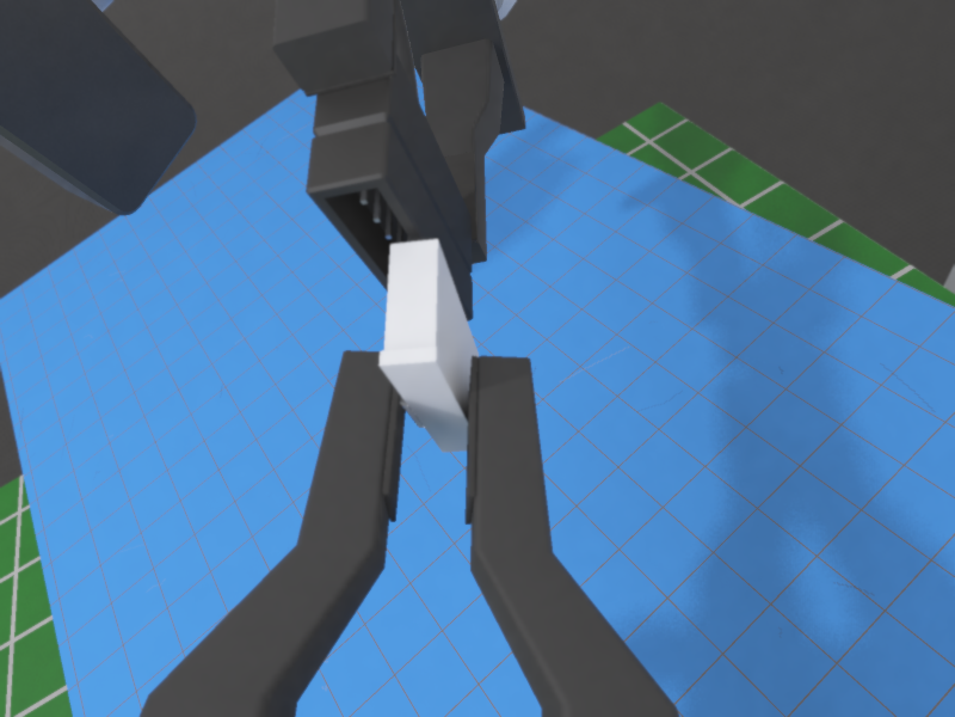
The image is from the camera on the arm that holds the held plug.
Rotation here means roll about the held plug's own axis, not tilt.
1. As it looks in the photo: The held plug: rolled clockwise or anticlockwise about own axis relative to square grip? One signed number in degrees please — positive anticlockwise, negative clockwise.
12
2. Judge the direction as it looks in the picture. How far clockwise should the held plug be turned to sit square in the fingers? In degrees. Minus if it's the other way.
12
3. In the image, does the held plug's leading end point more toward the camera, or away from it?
Away
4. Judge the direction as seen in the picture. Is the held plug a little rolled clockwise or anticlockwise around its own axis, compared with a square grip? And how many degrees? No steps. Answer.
12° anticlockwise
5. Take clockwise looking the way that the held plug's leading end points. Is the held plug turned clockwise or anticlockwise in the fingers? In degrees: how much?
12° anticlockwise
